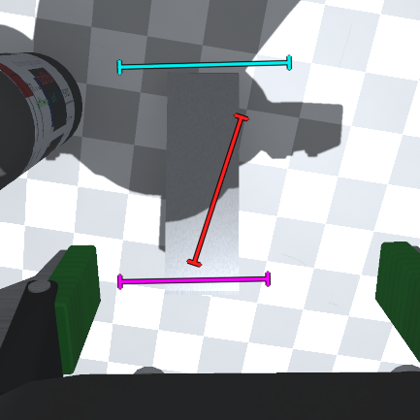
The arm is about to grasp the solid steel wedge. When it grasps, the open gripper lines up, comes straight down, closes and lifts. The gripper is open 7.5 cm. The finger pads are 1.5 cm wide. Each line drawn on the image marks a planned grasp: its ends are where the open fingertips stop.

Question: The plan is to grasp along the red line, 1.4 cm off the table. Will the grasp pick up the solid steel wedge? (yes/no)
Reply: no
